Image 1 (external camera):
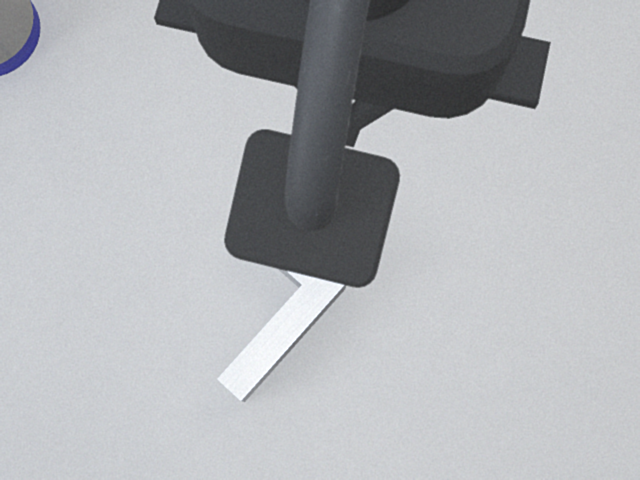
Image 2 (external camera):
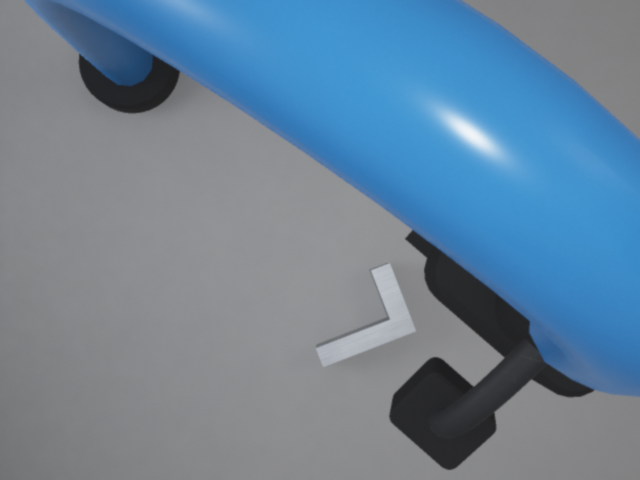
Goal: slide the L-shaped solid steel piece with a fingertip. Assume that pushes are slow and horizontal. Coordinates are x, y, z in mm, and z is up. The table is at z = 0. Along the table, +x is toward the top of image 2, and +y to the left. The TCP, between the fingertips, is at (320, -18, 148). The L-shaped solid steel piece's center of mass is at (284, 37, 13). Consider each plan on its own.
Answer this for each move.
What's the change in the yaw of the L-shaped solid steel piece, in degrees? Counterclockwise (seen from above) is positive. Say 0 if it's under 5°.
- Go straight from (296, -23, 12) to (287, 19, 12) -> 0
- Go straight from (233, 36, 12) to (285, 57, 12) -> -33
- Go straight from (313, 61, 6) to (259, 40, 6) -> 26
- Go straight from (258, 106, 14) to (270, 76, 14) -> 0
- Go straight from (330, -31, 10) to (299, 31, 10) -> 14
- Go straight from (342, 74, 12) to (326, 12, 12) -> -28
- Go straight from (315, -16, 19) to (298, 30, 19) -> 13
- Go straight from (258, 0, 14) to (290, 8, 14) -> 21
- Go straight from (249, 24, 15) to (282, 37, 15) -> 0
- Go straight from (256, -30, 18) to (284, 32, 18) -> 23
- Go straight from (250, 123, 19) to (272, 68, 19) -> 0
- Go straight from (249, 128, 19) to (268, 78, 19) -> 0
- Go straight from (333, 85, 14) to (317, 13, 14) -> -30
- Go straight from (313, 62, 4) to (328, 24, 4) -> -20
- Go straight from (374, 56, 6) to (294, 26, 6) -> -17
